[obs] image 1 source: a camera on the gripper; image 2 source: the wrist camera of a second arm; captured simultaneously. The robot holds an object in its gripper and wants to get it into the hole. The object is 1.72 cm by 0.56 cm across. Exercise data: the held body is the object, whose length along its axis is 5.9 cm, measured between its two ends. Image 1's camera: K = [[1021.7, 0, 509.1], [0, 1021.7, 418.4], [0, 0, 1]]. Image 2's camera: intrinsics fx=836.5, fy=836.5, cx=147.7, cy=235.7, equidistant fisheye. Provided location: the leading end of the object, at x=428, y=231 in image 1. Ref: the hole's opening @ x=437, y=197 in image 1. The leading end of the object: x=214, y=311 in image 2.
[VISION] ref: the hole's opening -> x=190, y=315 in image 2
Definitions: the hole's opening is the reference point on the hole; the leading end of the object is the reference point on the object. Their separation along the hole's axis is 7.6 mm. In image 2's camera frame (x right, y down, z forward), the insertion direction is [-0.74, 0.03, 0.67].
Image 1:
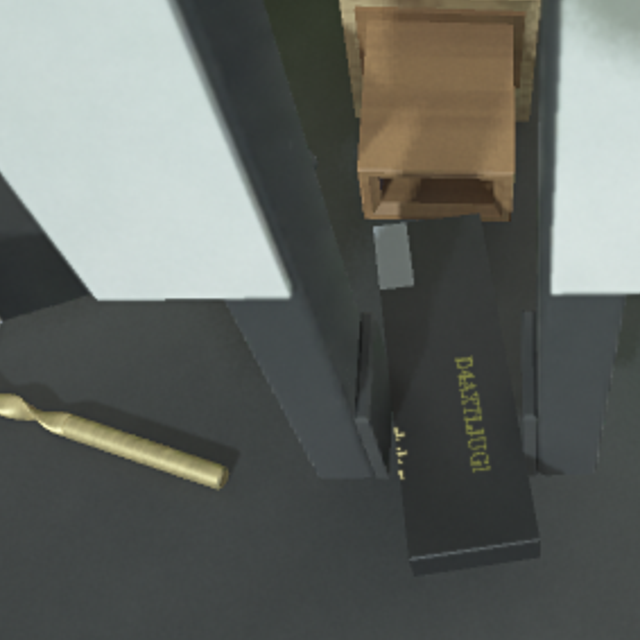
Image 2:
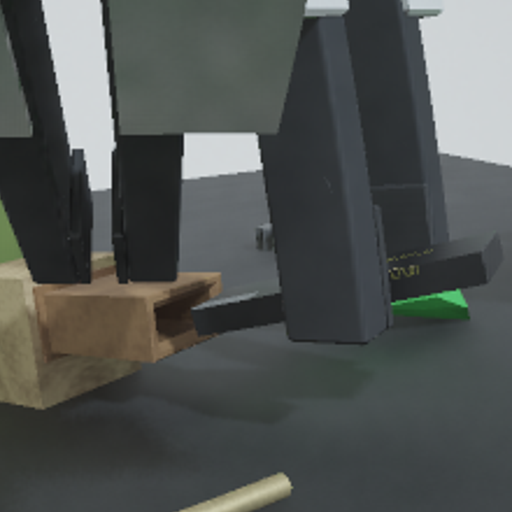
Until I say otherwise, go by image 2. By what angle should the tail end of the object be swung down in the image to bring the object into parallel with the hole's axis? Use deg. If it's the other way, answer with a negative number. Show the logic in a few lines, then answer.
Tip at x=214, y=311
50 mm back along its center line: x=447, y=265
If it were straight, that would be at x=441, y=317
The difference has a component of 53.1 px up in the image
At about 5.7 px/mm, that's 53.1 / 5.7 = 9.3 mm
Its tail end leans asin(9.3 / 50) = 11° that way, so its tip points down in the image
=> 11
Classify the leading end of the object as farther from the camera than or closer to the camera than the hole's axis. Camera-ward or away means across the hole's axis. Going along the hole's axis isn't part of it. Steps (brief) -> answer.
Image 2: tip at x=214, y=311, hole at x=190, y=315
Image 1: tip at x=428, y=231, hole at x=437, y=197
Let g be the gap along the axis, d the offset away from image 2's camera, and s the offset downward in image 2
s ≈ -1.0 mm
In image 2 it looks 4.9 mm out along the axis: 0.77 g + 0.63 d = 4.9
In image 1 it looks -1.3 mm across the axis (right is positive): 0.97 d - 0.22 s = -1.3
Solving: g = 7.6 mm, d = -1.6 mm
=> Closer
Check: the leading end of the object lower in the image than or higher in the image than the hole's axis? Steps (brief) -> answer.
Tip at x=214, y=311, hole at x=190, y=315
Gap along the axis ≈ 7.6 mm
Pushed straight in, it lands at x=185, y=310
Its miss has a component of 4.9 px up in the image
Scale that way ≈ 4.71 px/mm
Offset = 4.9 / 4.71 = 1.0 mm
=> Higher
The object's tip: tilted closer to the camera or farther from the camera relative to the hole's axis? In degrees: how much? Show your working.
If it were straight, the object would be seen about 52° from end-on
It's seen about 58° from end-on
Its tail end leans 58 - 52 = 6° farther from the camera, so its tip points closer to the camera
=> 6° closer
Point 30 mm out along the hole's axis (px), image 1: x=432, y=357
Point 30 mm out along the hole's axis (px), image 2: x=311, y=320
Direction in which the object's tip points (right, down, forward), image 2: [-0.79, 0.21, 0.57]
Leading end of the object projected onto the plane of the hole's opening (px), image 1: x=429, y=192
